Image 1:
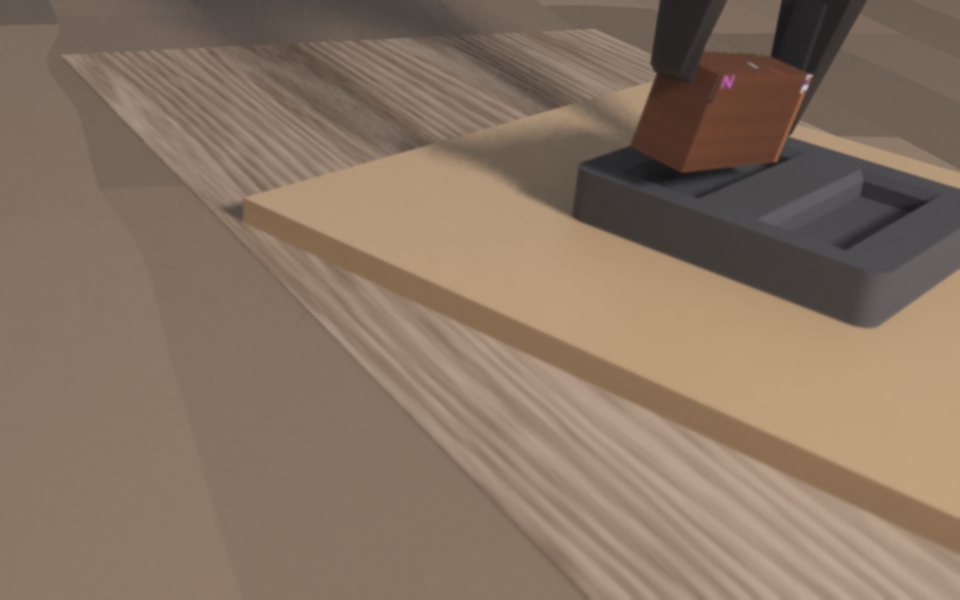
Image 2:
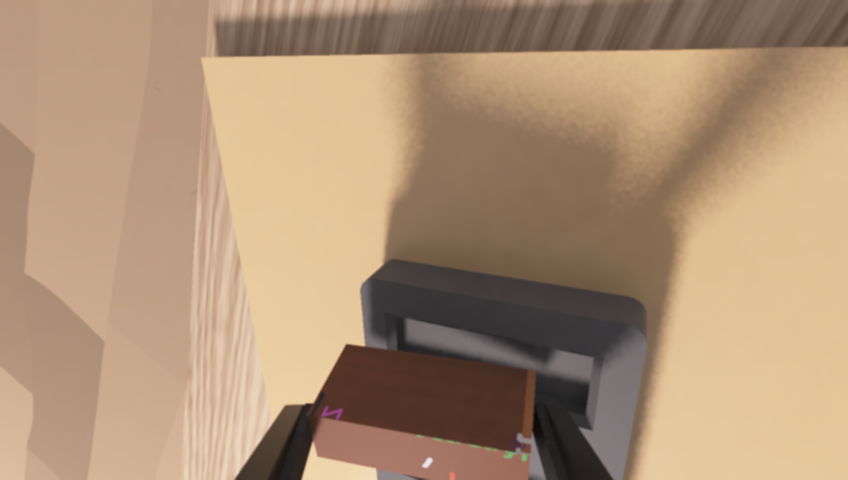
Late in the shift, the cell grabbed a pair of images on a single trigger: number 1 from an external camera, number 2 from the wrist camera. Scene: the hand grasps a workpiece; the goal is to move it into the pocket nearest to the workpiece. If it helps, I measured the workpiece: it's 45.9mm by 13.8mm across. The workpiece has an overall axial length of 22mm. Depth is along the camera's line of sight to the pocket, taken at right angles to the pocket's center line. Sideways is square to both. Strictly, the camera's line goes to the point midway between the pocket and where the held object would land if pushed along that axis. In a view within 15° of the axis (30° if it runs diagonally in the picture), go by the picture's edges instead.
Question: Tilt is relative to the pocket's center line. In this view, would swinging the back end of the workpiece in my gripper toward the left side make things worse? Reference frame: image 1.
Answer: No
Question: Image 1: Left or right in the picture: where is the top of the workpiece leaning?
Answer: Right
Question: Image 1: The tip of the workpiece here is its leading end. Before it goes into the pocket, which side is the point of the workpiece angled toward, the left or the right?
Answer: It's angled toward the left.
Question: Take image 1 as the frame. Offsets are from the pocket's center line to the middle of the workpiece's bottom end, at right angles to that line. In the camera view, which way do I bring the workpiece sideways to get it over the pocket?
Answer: To the right
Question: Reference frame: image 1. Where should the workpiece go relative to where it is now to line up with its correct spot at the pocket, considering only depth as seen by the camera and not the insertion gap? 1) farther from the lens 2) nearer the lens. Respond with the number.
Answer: 1
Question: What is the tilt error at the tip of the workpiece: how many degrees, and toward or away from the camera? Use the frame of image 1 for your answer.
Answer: 4.3° toward the camera
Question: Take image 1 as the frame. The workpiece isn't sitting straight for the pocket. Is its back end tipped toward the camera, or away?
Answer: Away
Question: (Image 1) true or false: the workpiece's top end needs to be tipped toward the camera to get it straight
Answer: true
